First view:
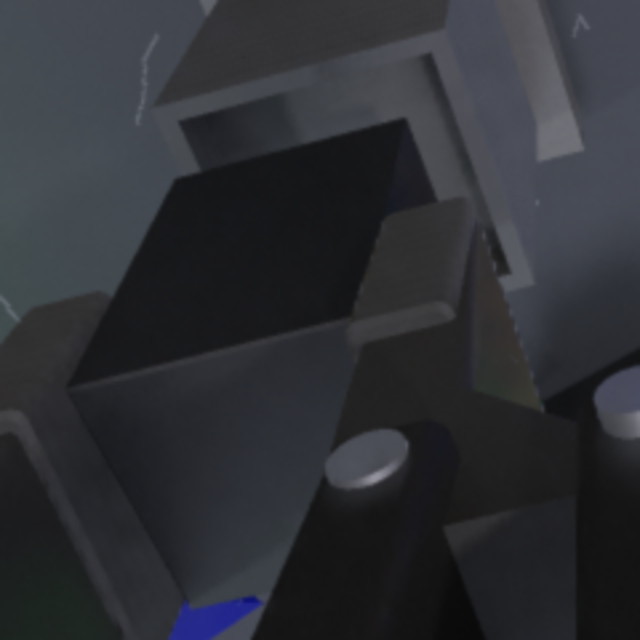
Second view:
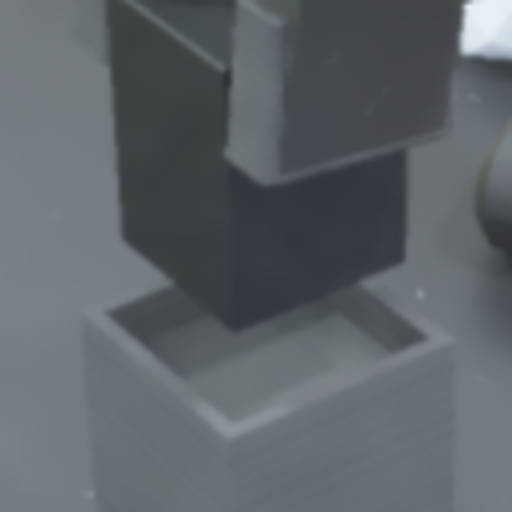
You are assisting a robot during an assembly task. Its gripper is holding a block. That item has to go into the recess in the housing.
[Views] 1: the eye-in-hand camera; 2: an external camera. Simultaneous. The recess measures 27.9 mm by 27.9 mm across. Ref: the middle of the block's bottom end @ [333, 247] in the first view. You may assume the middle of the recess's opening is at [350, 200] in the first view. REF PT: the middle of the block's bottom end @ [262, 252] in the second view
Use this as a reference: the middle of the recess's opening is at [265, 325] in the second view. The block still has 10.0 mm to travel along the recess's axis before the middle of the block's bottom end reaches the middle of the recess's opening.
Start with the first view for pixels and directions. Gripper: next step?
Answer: It's lined up and straight, so slide it straight in.
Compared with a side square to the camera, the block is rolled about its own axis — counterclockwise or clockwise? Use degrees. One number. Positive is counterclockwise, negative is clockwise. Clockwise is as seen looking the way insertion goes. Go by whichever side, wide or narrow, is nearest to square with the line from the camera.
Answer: +33
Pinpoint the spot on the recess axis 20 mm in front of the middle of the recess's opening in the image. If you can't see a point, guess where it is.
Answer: [322, 303]
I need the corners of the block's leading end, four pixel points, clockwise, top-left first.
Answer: [175, 176], [406, 115], [481, 313], [266, 367]
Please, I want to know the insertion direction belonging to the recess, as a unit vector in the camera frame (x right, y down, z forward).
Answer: [-0.02, -0.46, 0.89]
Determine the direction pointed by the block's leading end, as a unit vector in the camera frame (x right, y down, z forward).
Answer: [-0.03, -0.46, 0.89]
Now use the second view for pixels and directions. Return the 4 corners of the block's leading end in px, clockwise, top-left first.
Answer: [121, 242], [288, 175], [406, 263], [234, 335]
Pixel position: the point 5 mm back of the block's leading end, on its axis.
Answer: [261, 216]
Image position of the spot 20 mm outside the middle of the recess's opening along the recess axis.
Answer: [260, 181]
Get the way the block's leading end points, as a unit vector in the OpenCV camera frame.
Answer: [0.06, 0.76, 0.65]
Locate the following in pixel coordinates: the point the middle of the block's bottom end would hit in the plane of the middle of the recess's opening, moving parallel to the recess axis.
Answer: [265, 323]
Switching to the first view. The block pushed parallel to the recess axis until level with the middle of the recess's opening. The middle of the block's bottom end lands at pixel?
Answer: [346, 199]
